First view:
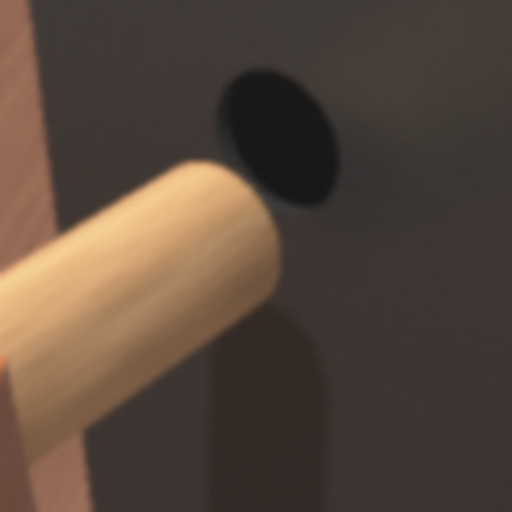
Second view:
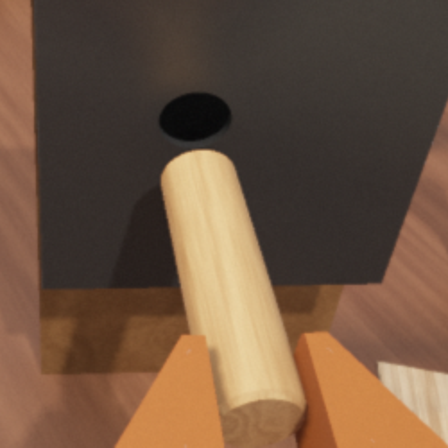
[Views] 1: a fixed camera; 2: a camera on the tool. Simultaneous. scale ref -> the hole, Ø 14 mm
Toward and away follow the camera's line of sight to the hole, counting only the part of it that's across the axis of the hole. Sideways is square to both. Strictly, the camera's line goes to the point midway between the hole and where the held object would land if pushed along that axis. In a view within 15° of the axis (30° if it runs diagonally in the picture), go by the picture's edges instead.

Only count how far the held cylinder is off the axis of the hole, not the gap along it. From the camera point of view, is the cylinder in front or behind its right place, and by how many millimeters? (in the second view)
Behind, 5.3 mm
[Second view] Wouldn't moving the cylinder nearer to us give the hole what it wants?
Yes
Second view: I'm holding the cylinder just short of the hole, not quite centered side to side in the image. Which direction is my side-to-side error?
Leftward.
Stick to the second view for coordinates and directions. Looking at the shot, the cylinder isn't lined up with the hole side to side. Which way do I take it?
Right
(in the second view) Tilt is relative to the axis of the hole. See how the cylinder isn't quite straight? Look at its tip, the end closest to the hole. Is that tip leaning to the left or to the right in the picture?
Left
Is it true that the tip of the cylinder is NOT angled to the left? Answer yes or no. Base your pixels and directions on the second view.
no
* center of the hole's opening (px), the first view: (276, 142)
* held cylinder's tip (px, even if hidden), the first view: (221, 233)
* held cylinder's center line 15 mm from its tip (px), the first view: (115, 302)
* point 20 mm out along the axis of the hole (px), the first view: (133, 224)
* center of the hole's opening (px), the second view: (195, 120)
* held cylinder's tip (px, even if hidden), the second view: (197, 174)
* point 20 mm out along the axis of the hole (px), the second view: (211, 199)
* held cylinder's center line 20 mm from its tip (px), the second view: (219, 263)
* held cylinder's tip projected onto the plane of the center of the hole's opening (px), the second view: (191, 142)
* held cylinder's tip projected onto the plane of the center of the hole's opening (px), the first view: (279, 198)
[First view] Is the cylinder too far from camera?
Yes
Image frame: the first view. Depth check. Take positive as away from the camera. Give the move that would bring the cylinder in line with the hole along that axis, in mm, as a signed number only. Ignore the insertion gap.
-3.2
